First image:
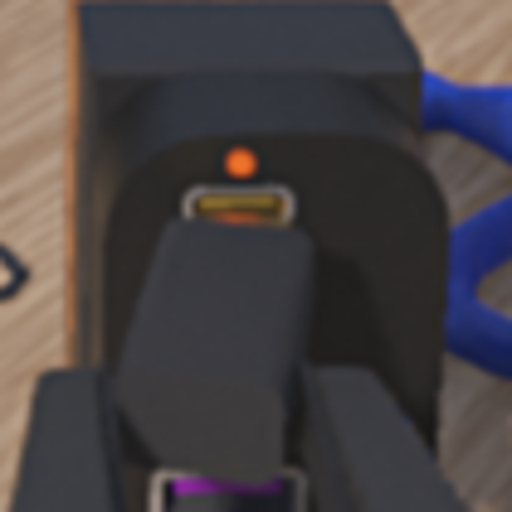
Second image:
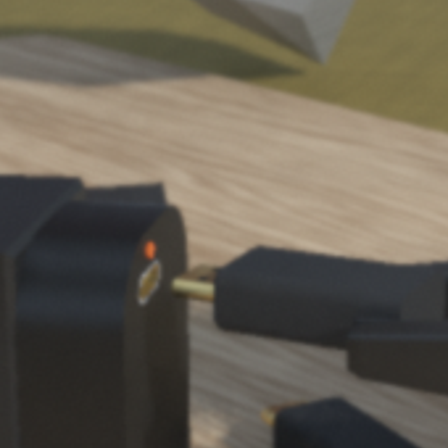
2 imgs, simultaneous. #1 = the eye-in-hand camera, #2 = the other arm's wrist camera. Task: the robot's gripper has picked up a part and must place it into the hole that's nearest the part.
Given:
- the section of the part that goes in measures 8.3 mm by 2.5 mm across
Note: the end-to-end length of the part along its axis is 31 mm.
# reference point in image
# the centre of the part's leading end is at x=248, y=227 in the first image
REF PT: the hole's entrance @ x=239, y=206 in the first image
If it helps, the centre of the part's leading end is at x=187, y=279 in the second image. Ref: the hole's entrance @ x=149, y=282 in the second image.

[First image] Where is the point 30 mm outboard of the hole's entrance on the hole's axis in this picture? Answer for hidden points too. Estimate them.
x=297, y=395
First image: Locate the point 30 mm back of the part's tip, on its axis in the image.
x=200, y=415
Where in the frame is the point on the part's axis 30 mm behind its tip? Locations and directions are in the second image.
x=411, y=313
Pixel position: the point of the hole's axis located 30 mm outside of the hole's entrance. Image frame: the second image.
x=389, y=295
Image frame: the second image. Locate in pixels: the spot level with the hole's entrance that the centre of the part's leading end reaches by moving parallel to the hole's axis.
x=149, y=277
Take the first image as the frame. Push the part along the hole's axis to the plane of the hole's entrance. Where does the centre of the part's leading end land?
x=240, y=200
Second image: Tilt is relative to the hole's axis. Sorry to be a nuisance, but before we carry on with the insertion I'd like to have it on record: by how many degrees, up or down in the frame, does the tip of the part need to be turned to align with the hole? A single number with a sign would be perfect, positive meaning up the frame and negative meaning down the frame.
-5°
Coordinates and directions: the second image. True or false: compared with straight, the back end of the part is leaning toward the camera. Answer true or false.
true
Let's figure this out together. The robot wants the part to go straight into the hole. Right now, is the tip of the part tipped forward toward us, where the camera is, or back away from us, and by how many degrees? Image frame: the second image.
Back away from us, 14 degrees.
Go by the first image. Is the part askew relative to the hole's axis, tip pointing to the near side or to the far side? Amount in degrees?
Far side, 5 degrees
